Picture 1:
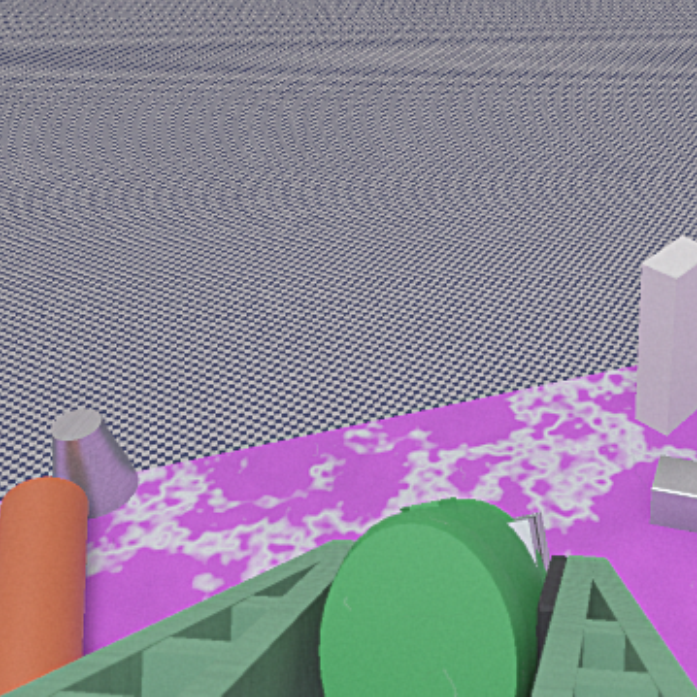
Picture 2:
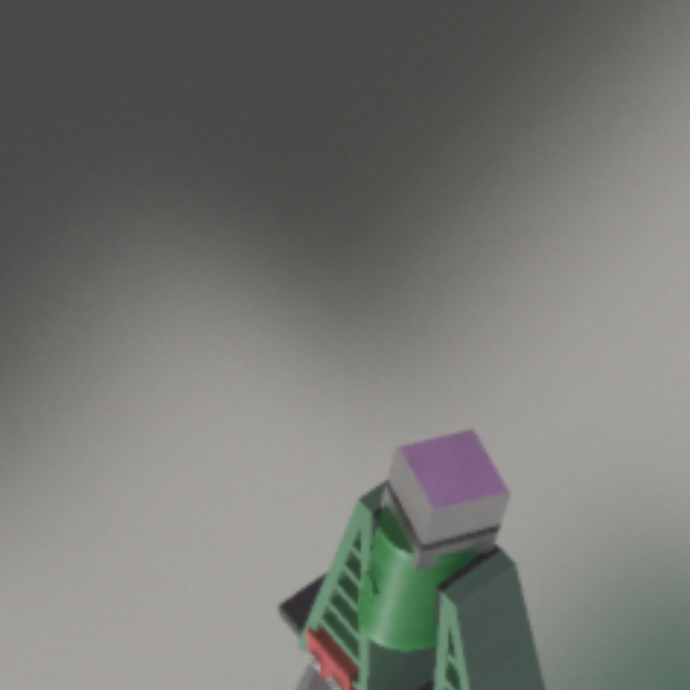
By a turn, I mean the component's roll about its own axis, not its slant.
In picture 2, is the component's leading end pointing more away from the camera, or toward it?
Toward

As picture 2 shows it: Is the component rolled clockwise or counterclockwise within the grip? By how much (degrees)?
14° clockwise

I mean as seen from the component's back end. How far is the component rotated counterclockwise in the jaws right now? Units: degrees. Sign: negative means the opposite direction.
14

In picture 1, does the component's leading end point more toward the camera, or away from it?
Away
